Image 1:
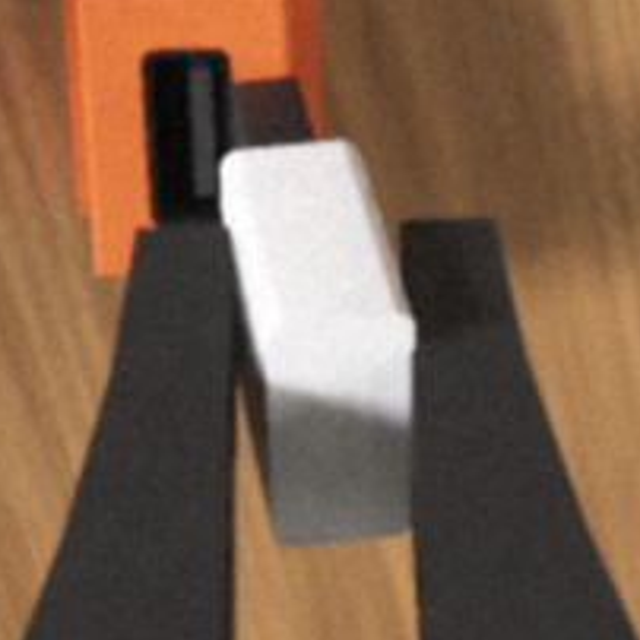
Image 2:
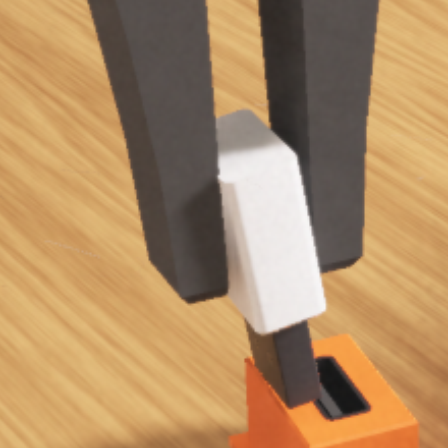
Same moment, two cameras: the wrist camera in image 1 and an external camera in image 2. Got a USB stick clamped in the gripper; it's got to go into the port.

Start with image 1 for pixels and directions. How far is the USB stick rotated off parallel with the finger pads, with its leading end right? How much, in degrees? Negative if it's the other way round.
-8
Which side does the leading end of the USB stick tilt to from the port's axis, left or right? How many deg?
8° left
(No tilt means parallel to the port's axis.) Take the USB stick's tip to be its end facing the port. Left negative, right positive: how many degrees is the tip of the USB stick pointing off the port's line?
-8°
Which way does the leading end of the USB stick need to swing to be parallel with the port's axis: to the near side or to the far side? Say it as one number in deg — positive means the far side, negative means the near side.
+3
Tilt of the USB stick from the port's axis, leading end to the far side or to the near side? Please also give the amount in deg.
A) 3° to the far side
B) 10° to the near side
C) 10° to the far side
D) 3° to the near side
D
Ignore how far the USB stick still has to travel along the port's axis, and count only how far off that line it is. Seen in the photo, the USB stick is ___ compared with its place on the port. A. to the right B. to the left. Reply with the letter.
A
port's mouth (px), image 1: [189, 139]
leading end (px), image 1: [265, 154]
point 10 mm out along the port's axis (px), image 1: [186, 210]
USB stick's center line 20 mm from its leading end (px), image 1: [311, 321]
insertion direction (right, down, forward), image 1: [-0.02, -0.52, 0.86]
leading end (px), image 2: [288, 381]
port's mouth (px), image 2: [329, 387]
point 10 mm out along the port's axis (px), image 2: [328, 317]
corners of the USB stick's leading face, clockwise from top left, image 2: [253, 365], [287, 353], [324, 398], [289, 411]
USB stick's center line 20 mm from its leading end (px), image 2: [257, 237]
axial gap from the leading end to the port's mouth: 2 mm
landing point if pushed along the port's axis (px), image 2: [288, 396]
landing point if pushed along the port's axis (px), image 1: [265, 139]
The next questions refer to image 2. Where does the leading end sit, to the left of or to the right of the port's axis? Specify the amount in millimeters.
5 mm left
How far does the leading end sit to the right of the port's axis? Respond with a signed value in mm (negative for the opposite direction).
-5
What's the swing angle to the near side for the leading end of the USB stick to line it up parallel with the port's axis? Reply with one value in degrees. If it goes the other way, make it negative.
-1
